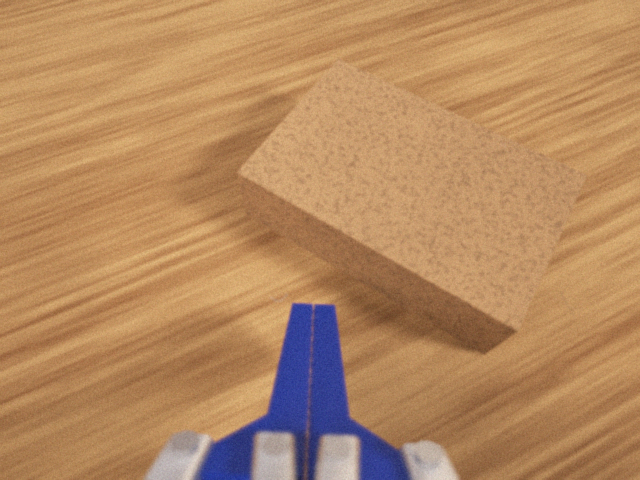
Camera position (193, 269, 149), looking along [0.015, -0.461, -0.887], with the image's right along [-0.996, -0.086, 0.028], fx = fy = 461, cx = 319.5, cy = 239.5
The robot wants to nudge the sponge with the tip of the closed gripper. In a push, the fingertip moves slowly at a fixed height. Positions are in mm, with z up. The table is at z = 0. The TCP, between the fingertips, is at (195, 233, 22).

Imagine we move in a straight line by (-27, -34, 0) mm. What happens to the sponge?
It slides, and turns counterclockwise by about 15° (seen from above).

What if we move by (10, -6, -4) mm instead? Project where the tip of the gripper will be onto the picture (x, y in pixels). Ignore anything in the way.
(281, 310)
